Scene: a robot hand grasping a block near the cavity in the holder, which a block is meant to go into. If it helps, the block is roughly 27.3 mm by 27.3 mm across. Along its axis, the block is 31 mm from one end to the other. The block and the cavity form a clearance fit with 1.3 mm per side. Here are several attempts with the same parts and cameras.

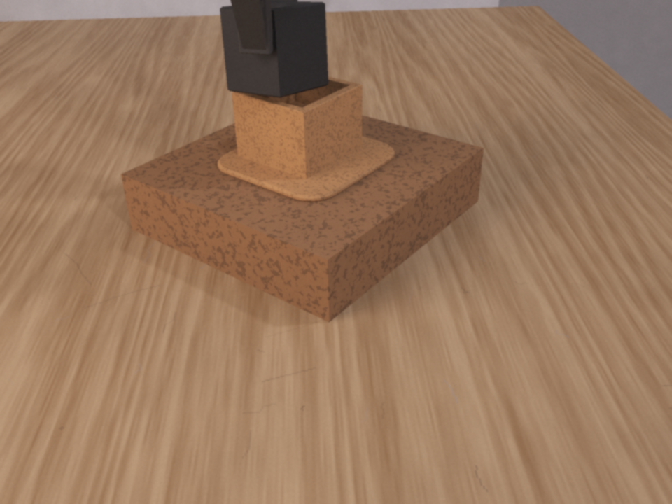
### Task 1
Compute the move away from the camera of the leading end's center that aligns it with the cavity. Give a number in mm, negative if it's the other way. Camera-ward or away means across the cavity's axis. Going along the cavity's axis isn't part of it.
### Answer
8.3
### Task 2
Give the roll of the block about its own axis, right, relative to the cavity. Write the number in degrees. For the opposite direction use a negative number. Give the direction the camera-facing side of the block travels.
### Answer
-1
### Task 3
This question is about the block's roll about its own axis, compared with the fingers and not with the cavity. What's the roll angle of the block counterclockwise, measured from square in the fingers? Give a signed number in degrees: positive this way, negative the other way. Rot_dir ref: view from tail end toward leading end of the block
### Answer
-28
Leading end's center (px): (278, 88)
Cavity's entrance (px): (297, 88)
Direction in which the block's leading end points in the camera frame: [0.04, 0.92, 0.40]

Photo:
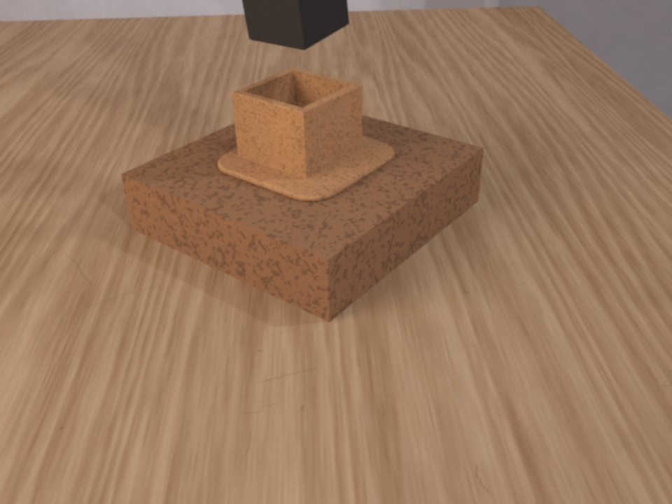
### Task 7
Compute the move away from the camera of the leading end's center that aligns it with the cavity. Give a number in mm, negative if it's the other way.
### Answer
-1.3
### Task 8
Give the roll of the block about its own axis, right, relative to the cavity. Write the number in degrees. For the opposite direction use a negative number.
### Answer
1
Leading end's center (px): (299, 32)
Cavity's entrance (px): (297, 88)
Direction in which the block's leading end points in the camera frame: [0.10, 0.79, 0.61]
